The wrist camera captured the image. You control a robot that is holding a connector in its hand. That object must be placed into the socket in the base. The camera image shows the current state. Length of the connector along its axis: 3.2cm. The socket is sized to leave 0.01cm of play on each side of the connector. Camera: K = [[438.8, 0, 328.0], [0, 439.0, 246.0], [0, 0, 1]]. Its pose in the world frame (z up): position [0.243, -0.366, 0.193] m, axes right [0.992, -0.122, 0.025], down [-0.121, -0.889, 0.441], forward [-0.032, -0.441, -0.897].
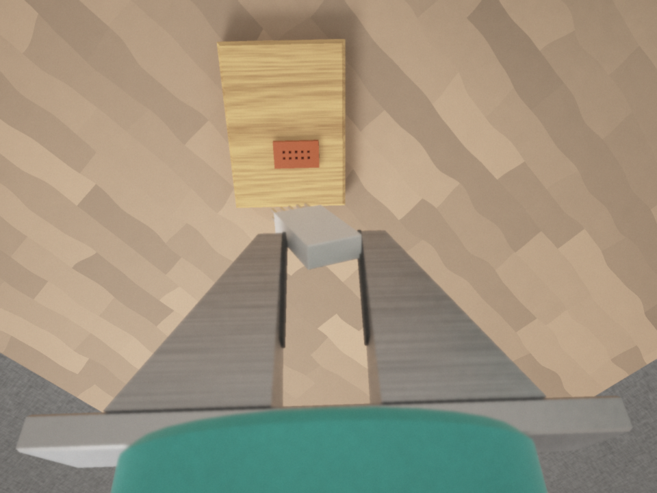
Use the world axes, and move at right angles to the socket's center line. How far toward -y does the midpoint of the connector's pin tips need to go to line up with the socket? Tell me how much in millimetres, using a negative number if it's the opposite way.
-1
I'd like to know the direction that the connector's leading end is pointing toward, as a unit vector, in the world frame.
[-0.39, 0.01, -0.92]
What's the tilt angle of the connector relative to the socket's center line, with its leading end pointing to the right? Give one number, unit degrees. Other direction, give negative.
-22.6
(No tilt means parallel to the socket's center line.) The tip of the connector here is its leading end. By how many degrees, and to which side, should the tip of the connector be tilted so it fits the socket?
22.6° to the right
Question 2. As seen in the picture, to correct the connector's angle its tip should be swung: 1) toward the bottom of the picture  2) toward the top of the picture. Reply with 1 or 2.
2
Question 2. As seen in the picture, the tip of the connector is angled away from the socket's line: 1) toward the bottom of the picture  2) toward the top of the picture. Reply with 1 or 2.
1
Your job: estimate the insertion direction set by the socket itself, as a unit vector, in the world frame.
[0.00, 0.00, -1.00]
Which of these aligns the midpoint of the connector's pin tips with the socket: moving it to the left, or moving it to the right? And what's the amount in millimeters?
0 mm
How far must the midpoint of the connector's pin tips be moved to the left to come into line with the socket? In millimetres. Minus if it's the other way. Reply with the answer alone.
0
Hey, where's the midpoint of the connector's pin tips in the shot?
(289,210)
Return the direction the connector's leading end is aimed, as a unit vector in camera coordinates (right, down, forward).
[-0.41, -0.37, 0.84]
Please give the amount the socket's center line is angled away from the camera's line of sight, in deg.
14.7 degrees
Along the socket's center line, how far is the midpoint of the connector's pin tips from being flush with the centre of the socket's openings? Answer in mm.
Hard to tell from nearly end-on: roughly 55 to 75 mm. A look from the side would settle it.
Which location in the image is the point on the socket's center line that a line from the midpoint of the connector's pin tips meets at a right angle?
(287,207)
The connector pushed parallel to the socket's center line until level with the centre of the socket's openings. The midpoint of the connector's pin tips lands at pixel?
(297,157)
